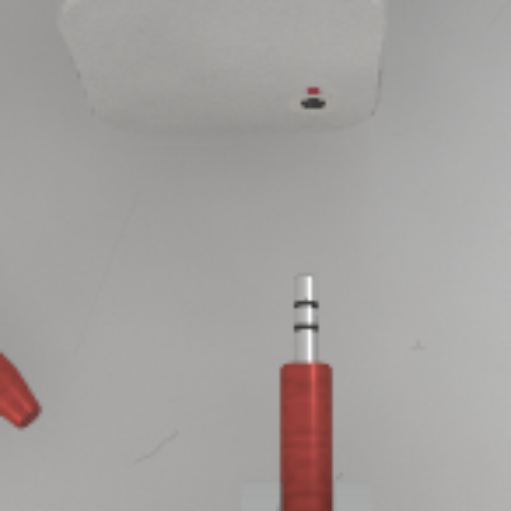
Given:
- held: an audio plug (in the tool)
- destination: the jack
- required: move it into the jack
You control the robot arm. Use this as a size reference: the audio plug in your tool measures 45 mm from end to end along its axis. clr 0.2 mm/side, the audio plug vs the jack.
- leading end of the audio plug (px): (305, 276)
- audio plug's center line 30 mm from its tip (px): (306, 476)
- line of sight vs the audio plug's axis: 71.6°
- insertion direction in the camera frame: [0.00, -0.99, 0.11]
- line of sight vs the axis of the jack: 63.7°
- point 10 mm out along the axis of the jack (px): (313, 161)
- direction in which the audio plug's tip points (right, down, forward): [-0.01, -0.99, 0.11]
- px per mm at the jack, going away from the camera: 2.8
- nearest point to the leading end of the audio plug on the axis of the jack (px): (313, 277)
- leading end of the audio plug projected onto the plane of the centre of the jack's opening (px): (305, 102)

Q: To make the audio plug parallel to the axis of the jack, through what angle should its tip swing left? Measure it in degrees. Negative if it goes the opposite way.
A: -0.4
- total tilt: 0.4°
